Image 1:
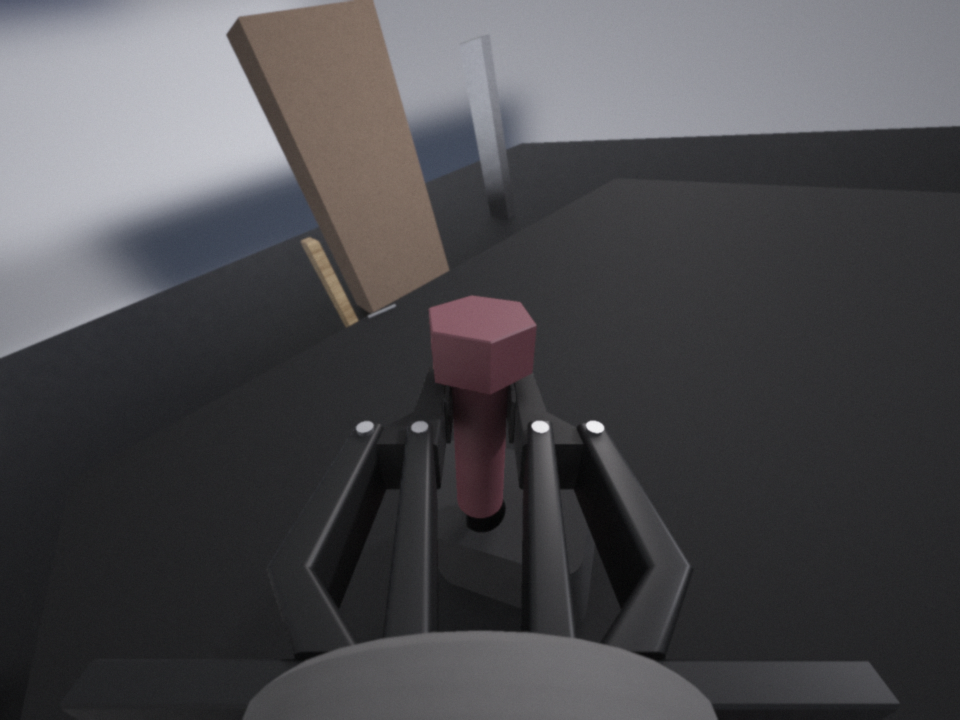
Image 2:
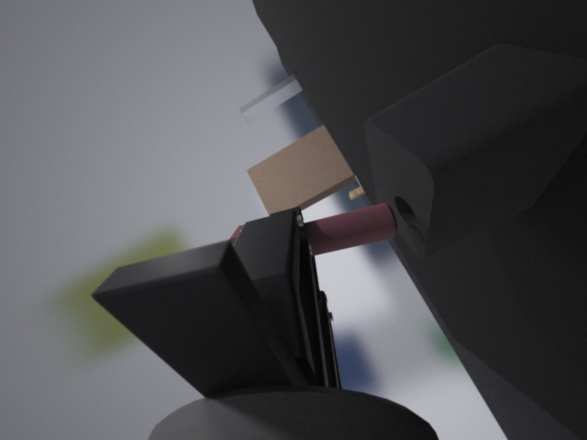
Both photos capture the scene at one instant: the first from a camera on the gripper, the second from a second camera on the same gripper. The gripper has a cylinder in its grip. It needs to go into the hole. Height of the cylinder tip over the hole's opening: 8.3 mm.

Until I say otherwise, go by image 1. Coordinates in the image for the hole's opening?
(483,510)
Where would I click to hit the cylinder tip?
(480,500)
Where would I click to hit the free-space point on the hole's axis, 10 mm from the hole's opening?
(479,498)
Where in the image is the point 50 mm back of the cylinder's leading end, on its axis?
(480,413)
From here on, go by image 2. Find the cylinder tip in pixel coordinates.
(391,219)
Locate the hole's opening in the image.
(405,212)
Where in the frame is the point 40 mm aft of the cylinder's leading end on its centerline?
(321,236)
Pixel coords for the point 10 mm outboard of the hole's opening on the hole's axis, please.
(389,221)
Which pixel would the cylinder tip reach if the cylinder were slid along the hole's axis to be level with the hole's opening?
(405,212)
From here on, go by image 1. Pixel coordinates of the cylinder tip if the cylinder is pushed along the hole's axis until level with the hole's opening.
(483,509)
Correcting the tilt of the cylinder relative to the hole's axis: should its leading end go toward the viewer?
No
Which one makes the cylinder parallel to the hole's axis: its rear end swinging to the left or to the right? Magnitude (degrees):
Left, 14 degrees
